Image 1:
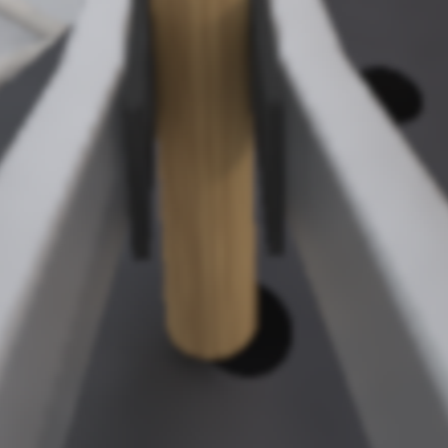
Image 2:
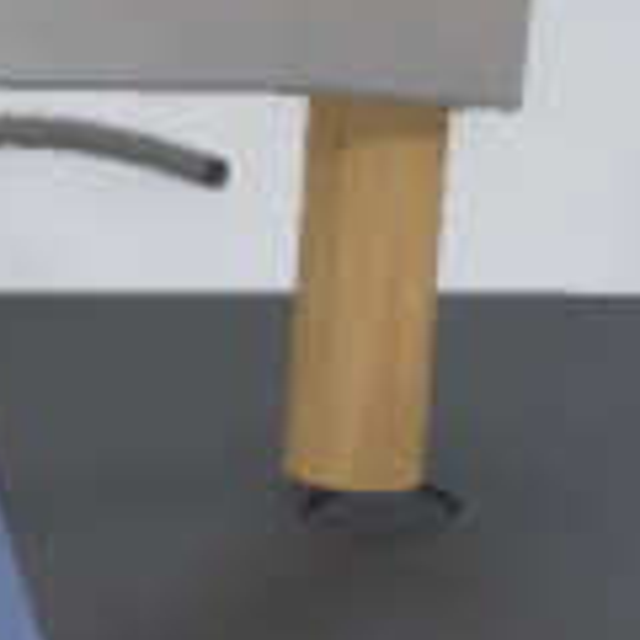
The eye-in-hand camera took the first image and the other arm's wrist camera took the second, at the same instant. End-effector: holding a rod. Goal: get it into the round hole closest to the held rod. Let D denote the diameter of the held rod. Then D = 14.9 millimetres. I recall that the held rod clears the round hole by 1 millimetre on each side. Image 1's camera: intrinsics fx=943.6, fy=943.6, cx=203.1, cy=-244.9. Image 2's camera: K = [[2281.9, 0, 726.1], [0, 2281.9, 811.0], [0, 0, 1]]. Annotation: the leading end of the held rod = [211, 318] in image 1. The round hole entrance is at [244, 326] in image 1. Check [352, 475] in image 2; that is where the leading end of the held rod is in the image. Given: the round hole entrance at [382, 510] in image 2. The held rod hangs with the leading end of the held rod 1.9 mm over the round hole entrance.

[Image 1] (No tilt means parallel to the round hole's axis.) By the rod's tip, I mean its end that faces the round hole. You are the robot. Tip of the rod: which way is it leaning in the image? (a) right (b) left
a
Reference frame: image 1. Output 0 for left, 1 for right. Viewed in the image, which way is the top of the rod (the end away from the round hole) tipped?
0
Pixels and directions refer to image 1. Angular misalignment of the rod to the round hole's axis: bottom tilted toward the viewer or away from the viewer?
toward
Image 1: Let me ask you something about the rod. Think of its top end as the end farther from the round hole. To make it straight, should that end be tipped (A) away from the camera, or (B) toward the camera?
B
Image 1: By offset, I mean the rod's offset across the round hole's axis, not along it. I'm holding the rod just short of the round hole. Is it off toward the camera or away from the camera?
It's off toward the camera.
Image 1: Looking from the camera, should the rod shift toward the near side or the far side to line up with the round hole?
Far side
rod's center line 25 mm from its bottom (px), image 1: [206, 196]
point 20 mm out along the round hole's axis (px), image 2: [375, 335]
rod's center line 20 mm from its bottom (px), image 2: [365, 292]
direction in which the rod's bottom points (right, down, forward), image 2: [-0.13, 0.93, 0.34]
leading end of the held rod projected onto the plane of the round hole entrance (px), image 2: [352, 491]
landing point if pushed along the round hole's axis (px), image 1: [210, 325]
